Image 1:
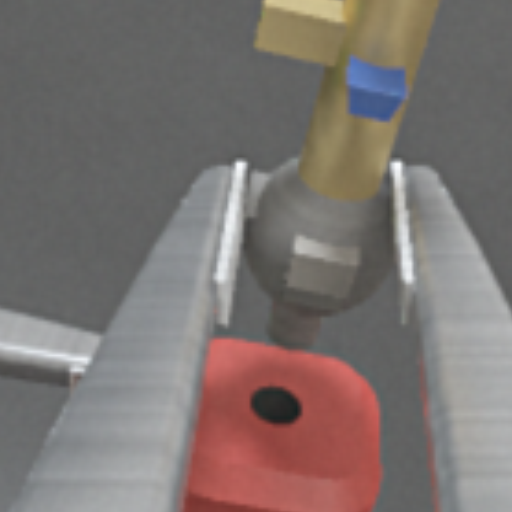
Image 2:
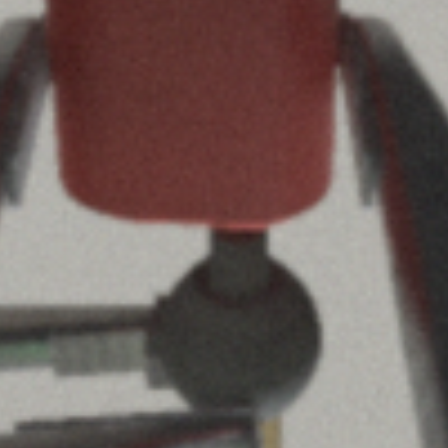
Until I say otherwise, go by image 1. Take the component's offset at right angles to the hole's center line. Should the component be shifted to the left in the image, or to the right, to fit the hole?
It should be shifted to the right.
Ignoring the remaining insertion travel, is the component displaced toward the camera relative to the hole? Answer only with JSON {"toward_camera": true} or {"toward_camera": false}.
{"toward_camera": false}
